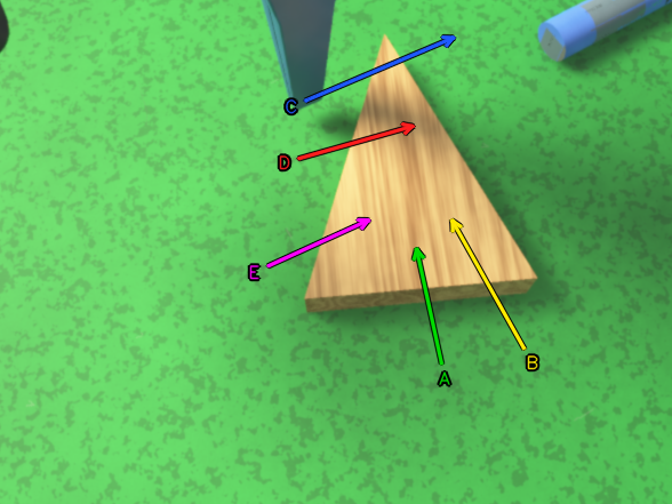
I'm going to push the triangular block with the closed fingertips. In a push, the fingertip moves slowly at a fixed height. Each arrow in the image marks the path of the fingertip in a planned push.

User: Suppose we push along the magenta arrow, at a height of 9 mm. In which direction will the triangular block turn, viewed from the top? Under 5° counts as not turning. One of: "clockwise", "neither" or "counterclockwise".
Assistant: counterclockwise
